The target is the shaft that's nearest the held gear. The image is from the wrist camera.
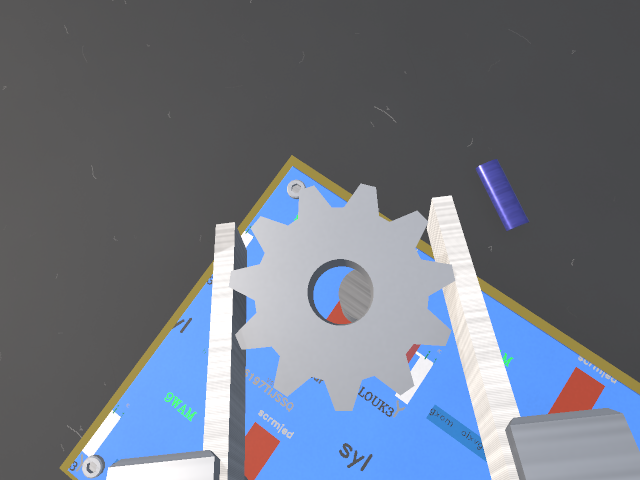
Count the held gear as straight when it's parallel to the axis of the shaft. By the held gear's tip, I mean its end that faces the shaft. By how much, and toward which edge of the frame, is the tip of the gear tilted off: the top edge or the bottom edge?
1.8° toward the top edge

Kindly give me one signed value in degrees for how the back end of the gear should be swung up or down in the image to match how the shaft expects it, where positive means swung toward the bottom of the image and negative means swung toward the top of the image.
-1.8°

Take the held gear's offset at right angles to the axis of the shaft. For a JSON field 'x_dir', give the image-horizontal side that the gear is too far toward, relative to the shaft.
left

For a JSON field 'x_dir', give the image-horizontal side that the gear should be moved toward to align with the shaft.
right
